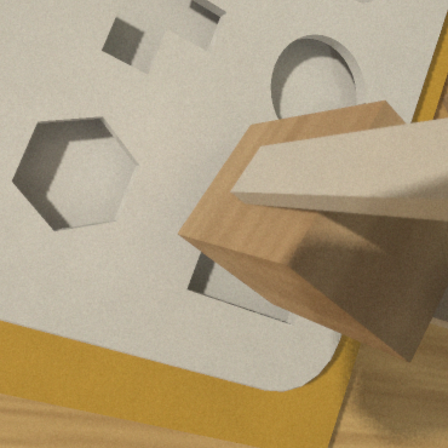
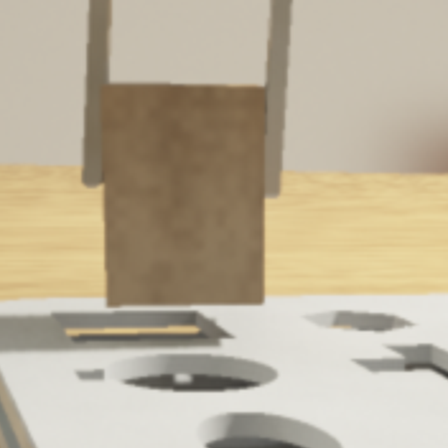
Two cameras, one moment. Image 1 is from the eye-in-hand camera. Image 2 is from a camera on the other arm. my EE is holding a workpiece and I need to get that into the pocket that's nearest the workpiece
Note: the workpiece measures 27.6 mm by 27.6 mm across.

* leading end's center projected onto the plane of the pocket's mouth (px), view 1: (246, 214)
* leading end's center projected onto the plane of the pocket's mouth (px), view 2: (185, 329)
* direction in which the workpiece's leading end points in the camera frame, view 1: [-0.46, -0.03, 0.89]
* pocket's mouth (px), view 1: (264, 247)
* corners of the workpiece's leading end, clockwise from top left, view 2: (115, 280), (257, 278), (265, 304), (105, 307)
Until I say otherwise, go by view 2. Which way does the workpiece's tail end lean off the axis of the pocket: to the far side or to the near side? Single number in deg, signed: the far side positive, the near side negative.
-1.2
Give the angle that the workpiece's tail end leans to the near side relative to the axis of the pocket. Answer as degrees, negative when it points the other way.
1.2
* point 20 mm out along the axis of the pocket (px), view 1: (313, 260)
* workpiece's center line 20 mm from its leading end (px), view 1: (319, 224)
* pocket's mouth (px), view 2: (140, 324)
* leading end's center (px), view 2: (186, 291)
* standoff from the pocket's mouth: 7.2 mm
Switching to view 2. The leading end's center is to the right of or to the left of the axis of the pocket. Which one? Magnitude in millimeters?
8.4 mm right
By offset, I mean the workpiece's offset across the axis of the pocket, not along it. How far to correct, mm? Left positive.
8.4 mm
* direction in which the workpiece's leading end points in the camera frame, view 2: [-0.01, 0.99, 0.16]
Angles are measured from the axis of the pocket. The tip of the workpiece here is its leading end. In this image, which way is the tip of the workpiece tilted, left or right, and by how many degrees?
Right, 2.8 degrees
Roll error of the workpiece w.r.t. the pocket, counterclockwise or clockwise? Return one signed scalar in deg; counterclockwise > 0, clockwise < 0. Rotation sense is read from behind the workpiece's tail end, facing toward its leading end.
-14.2
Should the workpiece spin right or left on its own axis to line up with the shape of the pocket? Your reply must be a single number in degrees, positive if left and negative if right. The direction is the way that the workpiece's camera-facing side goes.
-14.2
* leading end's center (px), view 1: (261, 216)
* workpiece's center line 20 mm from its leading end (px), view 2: (185, 185)
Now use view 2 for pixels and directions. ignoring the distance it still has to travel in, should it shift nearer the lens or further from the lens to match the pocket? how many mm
further from the lens, 3.8 mm
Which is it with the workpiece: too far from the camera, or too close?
Too close to the camera, 3.8 mm.
